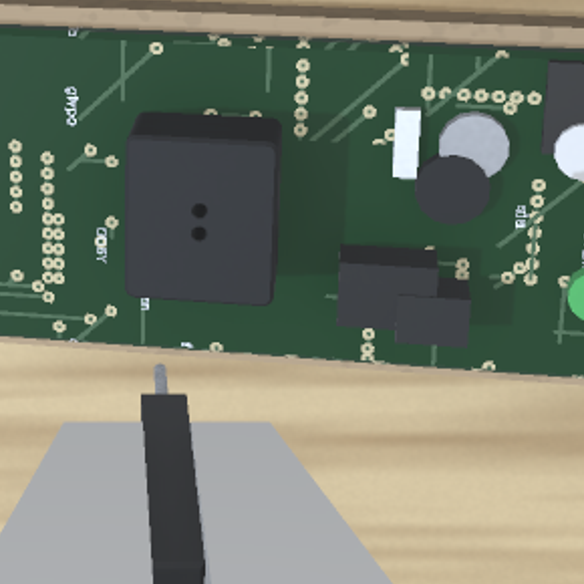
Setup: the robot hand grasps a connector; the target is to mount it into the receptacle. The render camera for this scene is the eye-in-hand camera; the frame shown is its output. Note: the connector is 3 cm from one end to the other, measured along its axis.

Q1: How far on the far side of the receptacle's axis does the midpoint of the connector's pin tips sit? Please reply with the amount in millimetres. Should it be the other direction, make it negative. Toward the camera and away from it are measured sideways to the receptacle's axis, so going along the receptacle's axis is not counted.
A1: 0.5

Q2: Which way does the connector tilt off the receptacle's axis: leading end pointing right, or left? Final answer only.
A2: Left

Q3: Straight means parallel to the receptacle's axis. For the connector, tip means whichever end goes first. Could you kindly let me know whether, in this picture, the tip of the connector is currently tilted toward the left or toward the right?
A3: The tip is tilted toward the left.

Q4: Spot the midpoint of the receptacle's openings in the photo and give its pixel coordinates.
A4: [199, 222]

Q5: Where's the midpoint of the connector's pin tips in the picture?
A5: [159, 382]

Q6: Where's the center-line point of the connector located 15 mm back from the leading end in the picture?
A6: [167, 482]

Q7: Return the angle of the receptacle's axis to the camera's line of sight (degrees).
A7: 23

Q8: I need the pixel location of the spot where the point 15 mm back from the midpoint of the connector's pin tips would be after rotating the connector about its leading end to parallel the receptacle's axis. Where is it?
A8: [135, 479]

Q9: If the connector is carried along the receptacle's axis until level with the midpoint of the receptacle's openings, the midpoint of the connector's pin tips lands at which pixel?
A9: [198, 226]
